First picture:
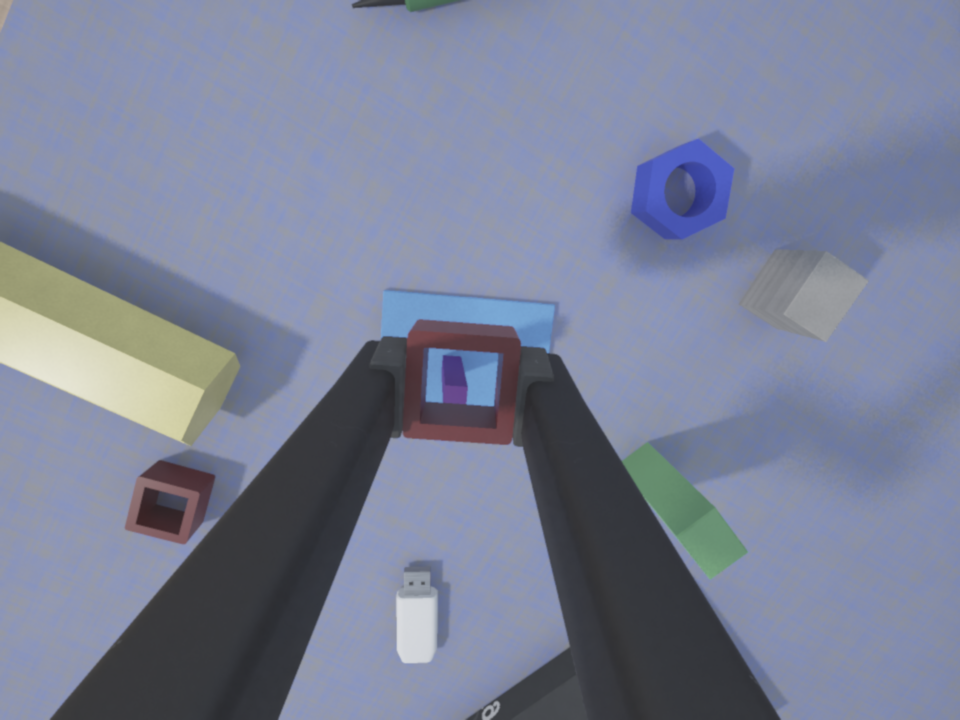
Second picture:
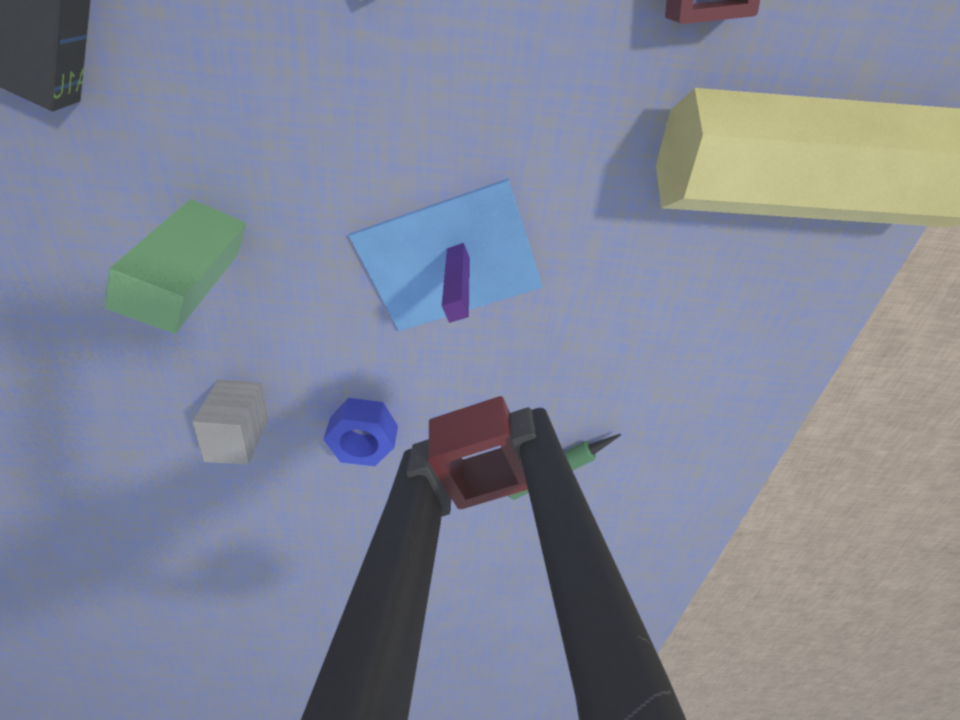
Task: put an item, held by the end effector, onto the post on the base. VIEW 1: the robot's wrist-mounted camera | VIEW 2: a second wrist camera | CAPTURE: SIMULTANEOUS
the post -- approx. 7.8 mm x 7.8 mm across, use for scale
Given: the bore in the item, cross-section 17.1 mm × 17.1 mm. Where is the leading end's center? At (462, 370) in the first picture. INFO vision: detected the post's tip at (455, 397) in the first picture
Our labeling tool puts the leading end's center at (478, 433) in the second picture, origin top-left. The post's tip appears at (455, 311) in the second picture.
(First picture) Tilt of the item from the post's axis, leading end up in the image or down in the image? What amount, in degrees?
0°
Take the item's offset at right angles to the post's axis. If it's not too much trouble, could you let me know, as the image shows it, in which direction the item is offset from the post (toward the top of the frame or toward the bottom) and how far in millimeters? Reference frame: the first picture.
Toward the top of the frame, 19.9 mm
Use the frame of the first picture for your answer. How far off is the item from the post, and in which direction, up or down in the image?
19.9 mm up
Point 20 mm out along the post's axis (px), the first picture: (458, 416)
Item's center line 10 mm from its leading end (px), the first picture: (461, 381)
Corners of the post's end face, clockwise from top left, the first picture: (444, 385), (468, 386), (466, 409), (443, 407)
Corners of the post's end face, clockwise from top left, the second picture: (441, 306), (461, 299), (469, 317), (449, 323)
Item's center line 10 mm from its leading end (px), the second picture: (480, 456)
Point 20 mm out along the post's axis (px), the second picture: (453, 343)
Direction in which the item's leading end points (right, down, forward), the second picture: [-0.07, -0.58, 0.81]
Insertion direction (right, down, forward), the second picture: [-0.01, -0.60, 0.80]
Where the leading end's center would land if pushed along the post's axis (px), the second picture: (477, 352)
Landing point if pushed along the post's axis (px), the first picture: (455, 338)
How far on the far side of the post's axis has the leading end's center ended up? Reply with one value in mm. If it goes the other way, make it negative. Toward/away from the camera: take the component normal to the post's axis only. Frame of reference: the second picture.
17.9
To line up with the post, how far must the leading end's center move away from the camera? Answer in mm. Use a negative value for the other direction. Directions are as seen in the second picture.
-17.9
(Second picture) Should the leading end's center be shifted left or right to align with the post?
Left
